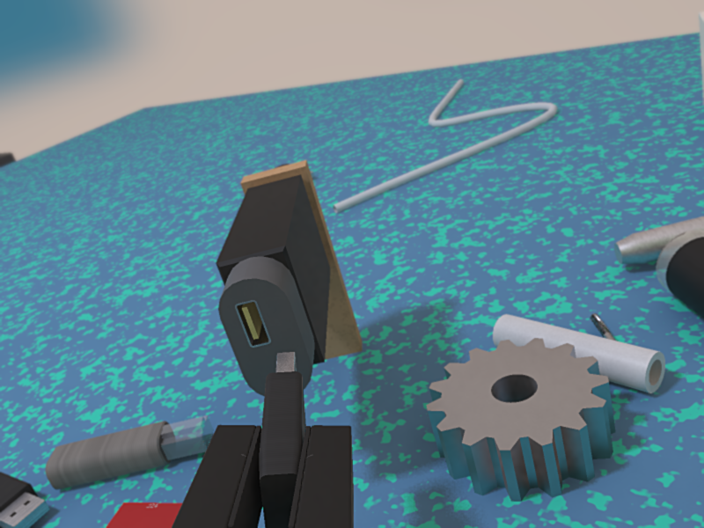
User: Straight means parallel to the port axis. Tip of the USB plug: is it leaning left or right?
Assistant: Left.

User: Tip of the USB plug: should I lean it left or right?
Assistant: Right.

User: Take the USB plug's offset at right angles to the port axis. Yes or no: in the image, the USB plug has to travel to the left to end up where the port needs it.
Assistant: Yes

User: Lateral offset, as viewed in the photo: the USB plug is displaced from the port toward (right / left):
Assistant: Right

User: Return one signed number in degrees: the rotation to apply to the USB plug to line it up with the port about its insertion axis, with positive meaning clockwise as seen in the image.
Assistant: -13

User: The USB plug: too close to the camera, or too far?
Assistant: Too far
